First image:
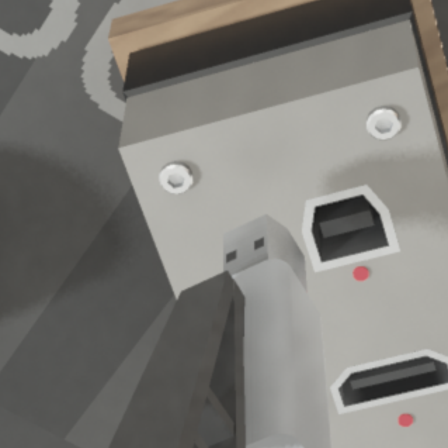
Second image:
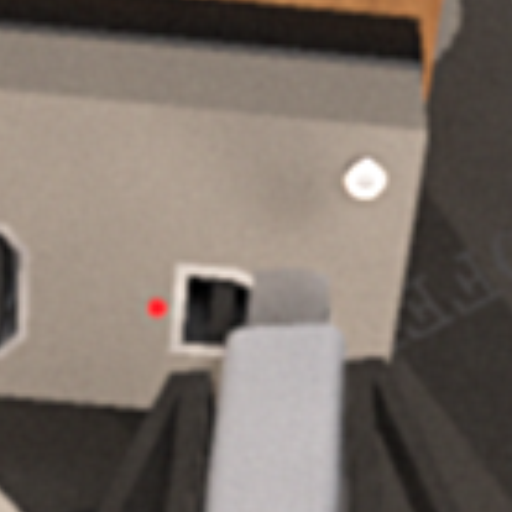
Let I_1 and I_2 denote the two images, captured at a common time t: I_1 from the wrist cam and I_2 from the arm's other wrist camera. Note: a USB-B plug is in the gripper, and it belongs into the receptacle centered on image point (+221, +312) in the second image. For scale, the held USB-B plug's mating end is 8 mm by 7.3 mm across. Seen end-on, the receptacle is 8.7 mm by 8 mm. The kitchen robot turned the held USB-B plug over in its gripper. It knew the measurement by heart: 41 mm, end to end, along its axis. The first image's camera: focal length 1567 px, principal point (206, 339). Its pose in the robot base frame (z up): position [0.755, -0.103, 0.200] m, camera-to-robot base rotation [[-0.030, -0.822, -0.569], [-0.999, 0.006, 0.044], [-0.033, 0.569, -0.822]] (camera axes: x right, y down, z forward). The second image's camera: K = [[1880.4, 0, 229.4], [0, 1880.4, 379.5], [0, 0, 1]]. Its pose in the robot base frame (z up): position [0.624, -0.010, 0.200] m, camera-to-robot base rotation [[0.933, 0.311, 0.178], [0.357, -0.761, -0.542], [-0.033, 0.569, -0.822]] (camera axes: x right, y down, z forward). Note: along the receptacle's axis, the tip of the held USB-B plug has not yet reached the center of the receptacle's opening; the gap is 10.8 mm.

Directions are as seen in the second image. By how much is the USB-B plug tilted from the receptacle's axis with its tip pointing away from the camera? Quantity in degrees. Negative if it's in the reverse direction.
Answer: -0.5

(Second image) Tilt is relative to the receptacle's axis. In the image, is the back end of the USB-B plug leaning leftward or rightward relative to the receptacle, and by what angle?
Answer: Leftward, 2.3°

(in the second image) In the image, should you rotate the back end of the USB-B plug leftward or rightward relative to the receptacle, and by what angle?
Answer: Rightward, 2.3°

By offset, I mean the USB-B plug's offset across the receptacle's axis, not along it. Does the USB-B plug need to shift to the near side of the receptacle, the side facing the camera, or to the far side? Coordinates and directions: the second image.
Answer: far

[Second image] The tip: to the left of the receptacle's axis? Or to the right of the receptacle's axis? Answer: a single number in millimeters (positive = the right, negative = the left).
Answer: 7.4

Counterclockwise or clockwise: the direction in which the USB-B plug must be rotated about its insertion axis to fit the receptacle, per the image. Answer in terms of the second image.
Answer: clockwise
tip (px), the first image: (259, 246)
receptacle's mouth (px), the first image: (347, 227)
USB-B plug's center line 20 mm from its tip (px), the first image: (262, 350)
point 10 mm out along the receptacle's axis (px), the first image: (350, 271)
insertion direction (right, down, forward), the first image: [0.03, -0.57, 0.82]
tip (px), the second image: (294, 300)
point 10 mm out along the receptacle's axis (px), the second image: (218, 366)
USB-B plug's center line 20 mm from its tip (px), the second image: (284, 422)
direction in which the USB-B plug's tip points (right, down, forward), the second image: [0.07, -0.57, 0.82]
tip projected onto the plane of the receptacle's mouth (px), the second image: (295, 244)
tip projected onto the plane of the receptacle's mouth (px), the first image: (260, 199)
